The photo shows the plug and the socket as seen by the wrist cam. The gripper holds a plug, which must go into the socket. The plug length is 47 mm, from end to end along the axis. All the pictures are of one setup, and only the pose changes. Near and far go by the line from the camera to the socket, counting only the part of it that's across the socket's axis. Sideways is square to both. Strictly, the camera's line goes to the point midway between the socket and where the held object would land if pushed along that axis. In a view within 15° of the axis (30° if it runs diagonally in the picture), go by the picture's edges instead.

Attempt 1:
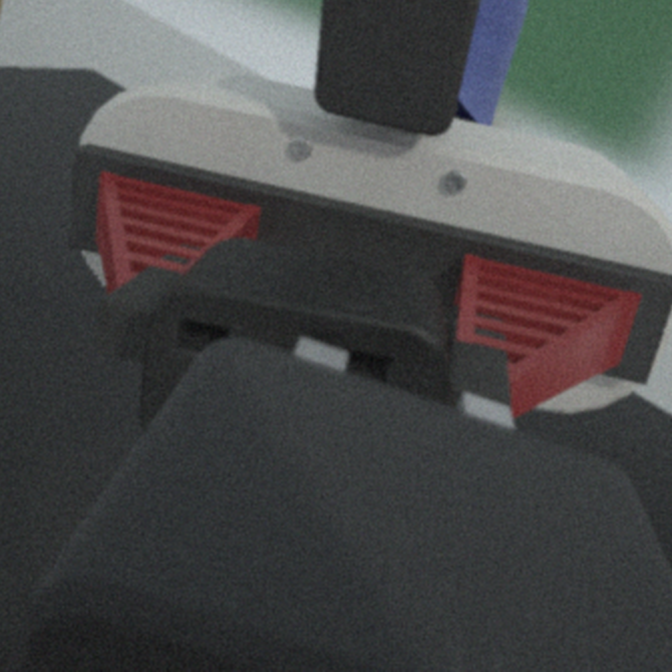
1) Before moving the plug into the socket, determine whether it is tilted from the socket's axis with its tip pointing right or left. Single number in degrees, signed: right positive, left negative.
1
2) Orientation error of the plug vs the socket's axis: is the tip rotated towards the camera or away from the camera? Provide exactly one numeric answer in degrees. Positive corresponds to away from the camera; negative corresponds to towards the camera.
1
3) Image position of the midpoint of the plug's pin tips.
(401, 383)
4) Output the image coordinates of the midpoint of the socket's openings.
(283, 354)
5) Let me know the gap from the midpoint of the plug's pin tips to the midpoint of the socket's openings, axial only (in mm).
2.3 mm

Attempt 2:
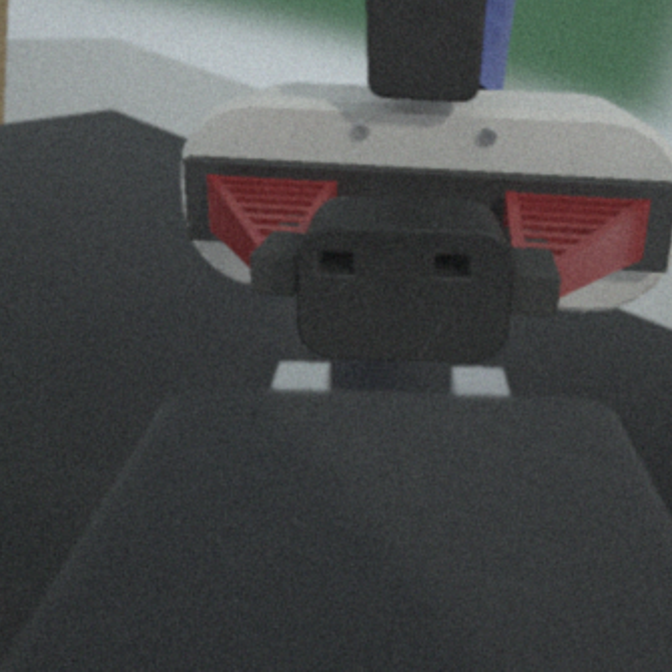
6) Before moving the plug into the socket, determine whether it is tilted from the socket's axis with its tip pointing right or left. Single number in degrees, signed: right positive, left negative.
0
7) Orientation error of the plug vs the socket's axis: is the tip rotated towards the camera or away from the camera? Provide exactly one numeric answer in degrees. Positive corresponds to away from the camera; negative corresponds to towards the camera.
0
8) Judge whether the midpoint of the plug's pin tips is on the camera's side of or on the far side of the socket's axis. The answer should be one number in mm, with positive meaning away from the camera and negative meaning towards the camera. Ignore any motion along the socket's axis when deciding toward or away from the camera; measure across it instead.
0.0
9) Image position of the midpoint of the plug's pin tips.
(390, 376)
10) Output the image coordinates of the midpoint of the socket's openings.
(394, 265)
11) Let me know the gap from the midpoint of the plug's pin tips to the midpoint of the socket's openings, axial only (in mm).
36.5 mm

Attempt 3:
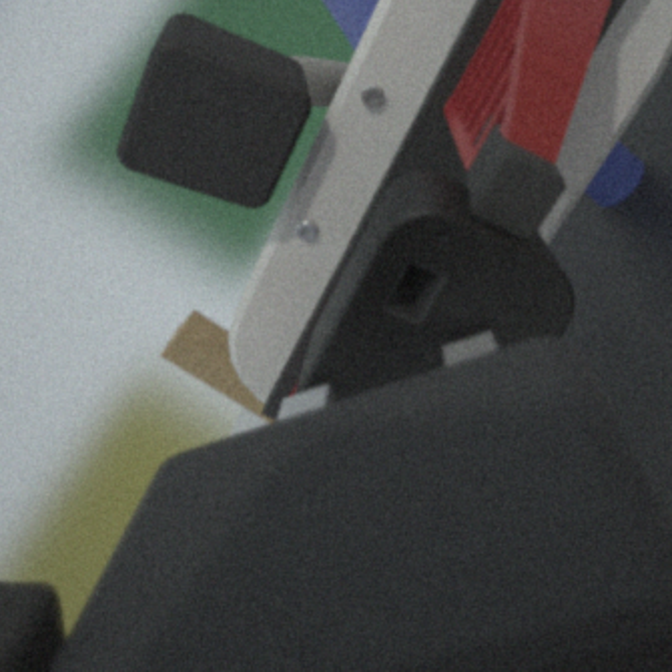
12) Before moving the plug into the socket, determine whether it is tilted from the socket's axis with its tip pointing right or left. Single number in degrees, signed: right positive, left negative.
0
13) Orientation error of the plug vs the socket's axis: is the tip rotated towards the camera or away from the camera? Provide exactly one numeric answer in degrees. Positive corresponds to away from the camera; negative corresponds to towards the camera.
0
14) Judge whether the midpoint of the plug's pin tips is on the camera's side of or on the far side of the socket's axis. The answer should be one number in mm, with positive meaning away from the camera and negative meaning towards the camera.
0.9
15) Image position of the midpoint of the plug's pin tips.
(390, 376)
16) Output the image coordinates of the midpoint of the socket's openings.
(376, 361)
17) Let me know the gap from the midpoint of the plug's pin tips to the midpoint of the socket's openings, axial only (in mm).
2.0 mm

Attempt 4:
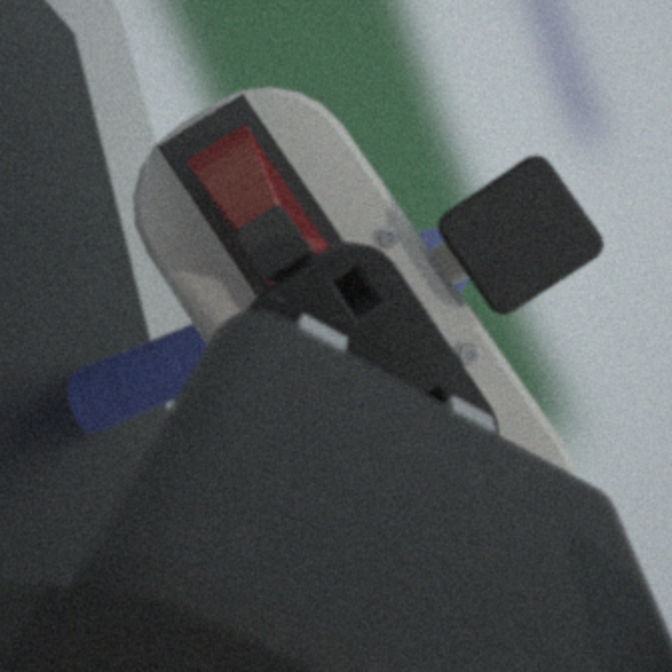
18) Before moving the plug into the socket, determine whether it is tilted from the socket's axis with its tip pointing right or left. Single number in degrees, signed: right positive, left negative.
9
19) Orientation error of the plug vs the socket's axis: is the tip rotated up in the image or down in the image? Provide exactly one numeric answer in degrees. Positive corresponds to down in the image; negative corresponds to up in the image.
-20
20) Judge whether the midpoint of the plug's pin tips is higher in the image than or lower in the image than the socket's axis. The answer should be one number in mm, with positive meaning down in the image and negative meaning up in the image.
0.5
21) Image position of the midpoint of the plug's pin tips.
(392, 376)
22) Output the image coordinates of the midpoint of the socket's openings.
(398, 352)
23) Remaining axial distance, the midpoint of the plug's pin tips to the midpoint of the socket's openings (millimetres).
Unclear from nearly end-on: probably 11 to 22 mm. A side view would settle it.

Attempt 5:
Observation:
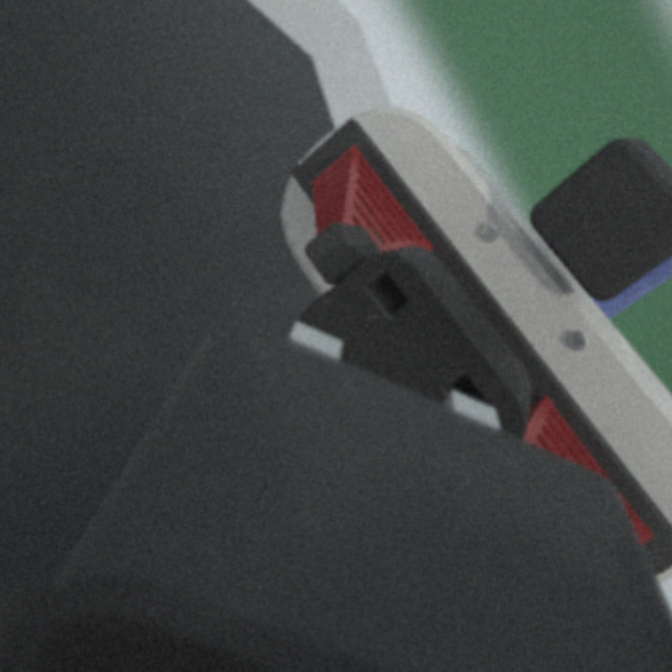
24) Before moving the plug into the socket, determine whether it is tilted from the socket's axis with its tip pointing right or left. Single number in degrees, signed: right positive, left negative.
-13
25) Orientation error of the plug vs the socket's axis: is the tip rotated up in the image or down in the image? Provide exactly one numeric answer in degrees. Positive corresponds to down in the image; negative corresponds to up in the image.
-18
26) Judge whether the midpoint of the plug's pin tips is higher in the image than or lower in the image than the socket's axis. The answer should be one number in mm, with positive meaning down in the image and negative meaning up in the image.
-1.8
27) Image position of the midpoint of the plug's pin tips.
(390, 376)
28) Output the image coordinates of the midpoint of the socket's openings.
(426, 344)
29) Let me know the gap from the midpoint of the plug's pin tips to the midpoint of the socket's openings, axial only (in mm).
27.2 mm

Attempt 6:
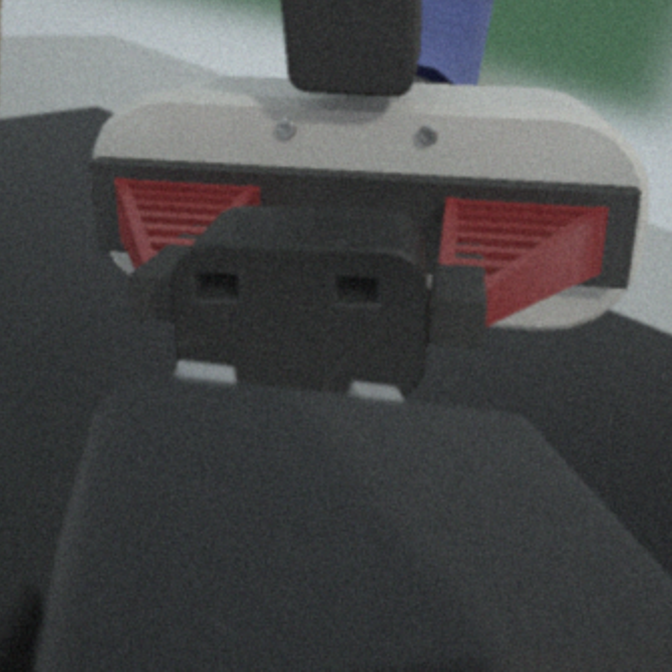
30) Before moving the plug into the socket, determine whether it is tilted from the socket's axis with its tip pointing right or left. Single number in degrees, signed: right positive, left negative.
-19
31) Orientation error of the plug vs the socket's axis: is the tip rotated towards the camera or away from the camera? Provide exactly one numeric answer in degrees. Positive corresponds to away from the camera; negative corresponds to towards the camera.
8
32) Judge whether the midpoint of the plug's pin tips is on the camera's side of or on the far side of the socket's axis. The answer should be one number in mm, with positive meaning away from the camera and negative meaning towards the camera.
1.8
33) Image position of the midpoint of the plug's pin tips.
(289, 386)
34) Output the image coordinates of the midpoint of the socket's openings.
(286, 289)
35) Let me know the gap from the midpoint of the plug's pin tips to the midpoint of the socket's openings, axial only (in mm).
21.2 mm

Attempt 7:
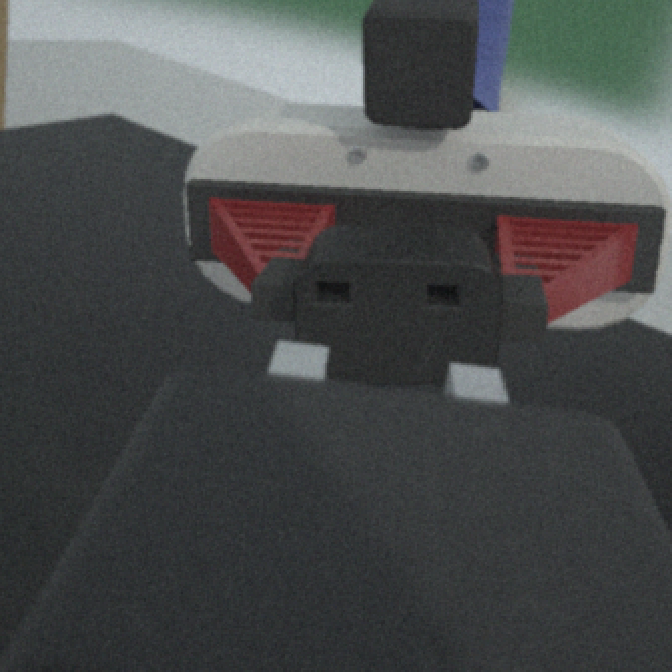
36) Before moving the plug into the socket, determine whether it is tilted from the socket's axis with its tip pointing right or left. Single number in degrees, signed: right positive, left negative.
-1
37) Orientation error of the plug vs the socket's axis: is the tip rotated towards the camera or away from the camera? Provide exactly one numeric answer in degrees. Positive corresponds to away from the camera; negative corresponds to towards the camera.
-2
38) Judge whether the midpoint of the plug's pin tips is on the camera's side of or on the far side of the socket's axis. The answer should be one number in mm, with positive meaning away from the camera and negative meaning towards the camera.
-9.0
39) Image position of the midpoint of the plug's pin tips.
(387, 366)
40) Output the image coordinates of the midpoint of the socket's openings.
(388, 294)
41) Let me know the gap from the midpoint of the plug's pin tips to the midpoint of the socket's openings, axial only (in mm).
39.9 mm

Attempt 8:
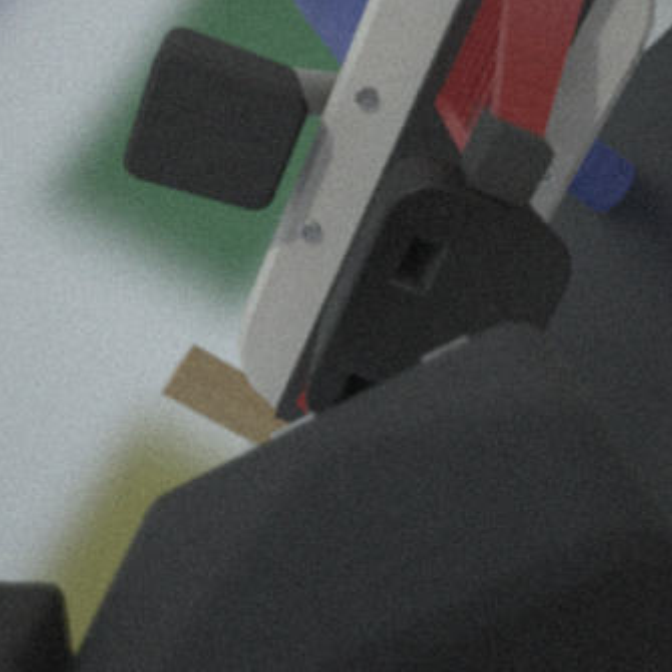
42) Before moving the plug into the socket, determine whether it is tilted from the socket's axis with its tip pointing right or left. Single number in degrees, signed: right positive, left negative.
-1
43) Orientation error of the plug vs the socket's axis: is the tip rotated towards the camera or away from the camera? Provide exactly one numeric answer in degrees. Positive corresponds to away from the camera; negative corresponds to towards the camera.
2
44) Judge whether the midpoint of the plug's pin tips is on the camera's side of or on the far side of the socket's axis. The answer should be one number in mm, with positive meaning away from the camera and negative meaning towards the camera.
5.6
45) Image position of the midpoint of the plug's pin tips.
(375, 395)
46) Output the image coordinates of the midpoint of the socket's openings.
(386, 333)
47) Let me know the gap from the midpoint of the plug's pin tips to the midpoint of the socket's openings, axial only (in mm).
6.5 mm
